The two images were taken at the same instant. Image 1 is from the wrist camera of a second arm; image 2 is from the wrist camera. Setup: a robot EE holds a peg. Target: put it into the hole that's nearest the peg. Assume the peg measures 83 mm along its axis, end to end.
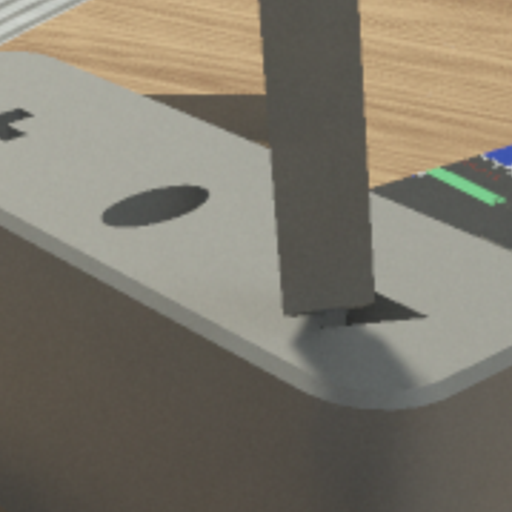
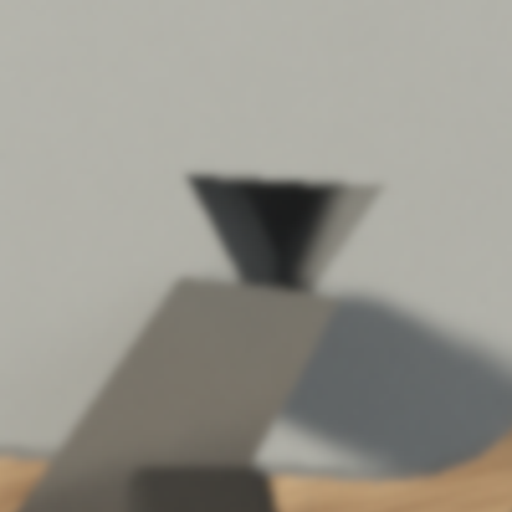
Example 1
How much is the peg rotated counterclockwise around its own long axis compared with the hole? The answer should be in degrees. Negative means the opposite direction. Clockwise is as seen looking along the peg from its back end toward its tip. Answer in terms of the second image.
-2
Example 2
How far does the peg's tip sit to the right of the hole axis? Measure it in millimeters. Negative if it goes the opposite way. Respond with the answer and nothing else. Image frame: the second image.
-1.3
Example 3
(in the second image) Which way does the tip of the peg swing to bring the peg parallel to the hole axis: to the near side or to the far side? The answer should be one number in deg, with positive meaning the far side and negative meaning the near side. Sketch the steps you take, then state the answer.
Tip at (257, 328)
20 mm back along its center line: (204, 417)
If it were straight, that would be at (252, 423)
The difference has a component of 1.7 px to the near side
At about 15.41 px/mm, that's 1.7 / 15.41 = 0.1 mm
Its back end leans asin(0.1 / 20) = 0° that way
Answer: 0
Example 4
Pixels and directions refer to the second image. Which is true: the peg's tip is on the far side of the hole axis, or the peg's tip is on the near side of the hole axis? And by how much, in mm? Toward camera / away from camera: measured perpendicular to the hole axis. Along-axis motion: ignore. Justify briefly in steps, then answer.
The second image: tip at (257, 328), hole at (281, 235)
The first image: tip at (323, 305), hole at (366, 307)
Let g be the gap along the axis, d the offset away from the second image's camera, and s the offset to the right in the second image
s ≈ -1.3 mm
In the second image it looks 6.3 mm out along the axis: 0.27 g + 0.96 d + 0.01 s = 6.3
In the first image it looks 0.1 mm out along the axis: 0.88 g - 0.35 d - 0.31 s = 0.1
Solving: g = 2.0 mm, d = 6.0 mm
Answer: 6.0 mm to the far side
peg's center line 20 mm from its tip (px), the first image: (312, 139)
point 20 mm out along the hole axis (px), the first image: (375, 151)
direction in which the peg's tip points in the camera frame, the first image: [0.11, 0.90, 0.43]
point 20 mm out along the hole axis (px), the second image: (278, 321)
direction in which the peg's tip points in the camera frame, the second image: [0.21, -0.22, 0.95]
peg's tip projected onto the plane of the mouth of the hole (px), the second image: (257, 320)
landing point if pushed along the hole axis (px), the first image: (323, 320)
